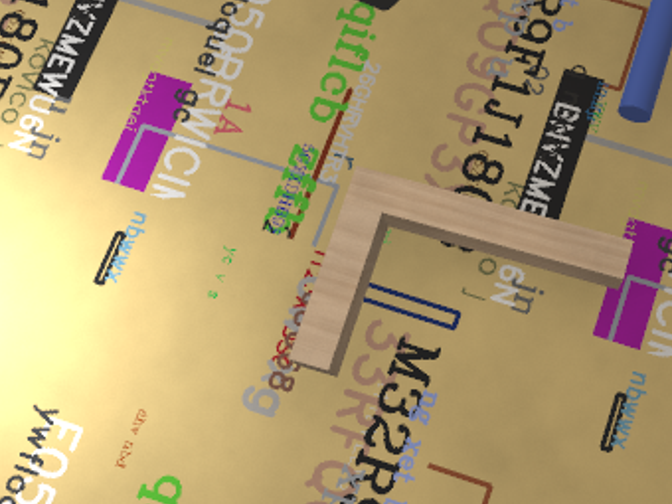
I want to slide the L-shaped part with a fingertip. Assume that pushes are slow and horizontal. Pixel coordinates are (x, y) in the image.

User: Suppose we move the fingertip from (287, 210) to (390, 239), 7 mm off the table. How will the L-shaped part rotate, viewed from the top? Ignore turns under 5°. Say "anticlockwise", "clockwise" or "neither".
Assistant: neither
